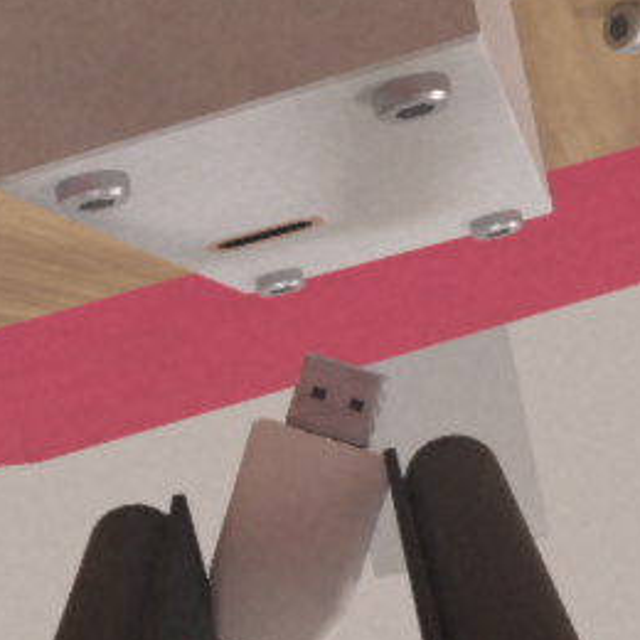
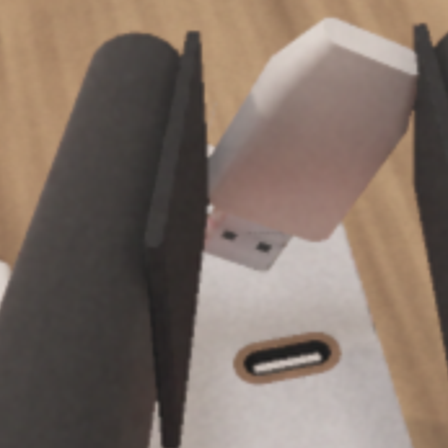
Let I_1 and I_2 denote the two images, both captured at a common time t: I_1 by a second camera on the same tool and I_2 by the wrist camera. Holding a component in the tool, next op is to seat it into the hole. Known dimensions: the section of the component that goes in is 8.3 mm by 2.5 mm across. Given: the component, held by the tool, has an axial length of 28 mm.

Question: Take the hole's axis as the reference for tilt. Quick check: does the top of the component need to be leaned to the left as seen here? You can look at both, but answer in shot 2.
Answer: Yes.

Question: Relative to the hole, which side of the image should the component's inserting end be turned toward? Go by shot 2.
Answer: Right

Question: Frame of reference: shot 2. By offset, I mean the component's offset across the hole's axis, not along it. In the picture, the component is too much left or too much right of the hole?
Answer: Too much left

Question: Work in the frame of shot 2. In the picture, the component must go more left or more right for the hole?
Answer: More right

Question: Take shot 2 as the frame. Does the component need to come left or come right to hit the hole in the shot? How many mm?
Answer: Right, 4.8 mm

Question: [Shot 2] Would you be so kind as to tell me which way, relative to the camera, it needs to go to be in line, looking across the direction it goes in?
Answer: Toward the camera

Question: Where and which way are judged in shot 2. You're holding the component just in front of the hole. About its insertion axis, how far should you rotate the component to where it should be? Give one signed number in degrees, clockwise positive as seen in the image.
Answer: -10.9°

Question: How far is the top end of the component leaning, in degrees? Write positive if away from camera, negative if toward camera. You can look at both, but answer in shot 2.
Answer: +3.5°
